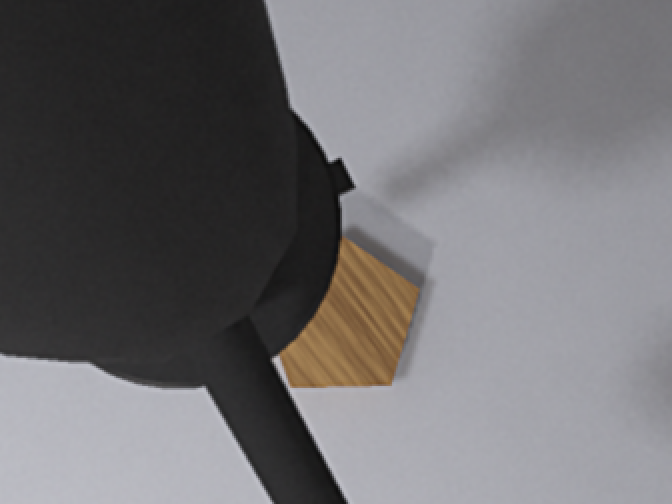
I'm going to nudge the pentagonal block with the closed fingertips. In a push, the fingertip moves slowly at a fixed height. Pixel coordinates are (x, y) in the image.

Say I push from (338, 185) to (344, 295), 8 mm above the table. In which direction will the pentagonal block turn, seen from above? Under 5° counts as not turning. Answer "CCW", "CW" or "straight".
straight
